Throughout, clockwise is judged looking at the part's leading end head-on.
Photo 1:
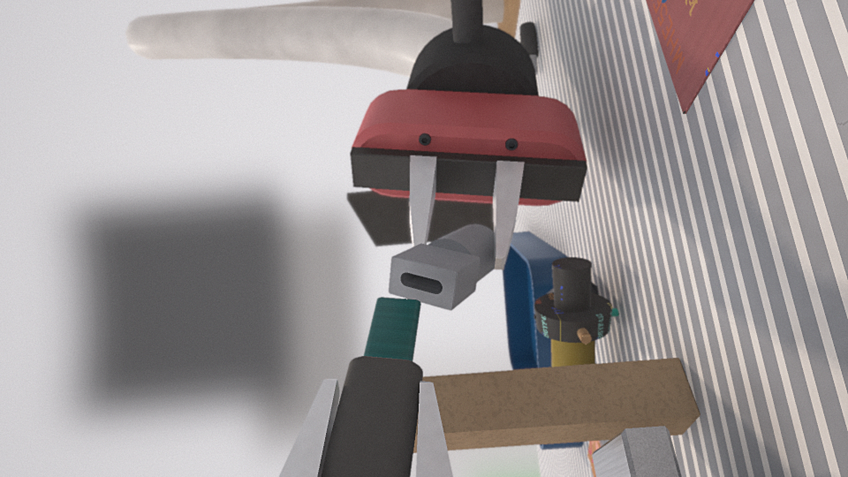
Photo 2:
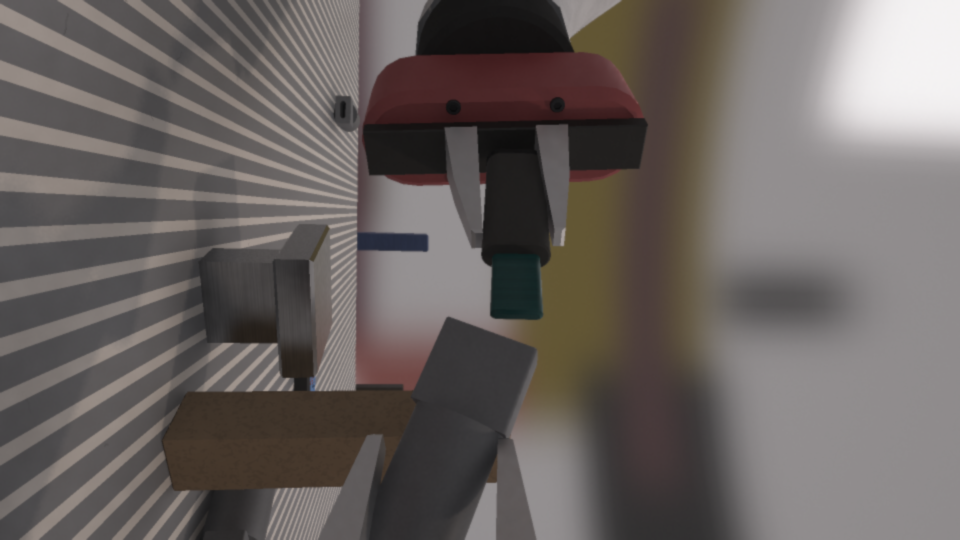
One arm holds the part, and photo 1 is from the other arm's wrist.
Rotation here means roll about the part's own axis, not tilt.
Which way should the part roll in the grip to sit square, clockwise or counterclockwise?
counterclockwise
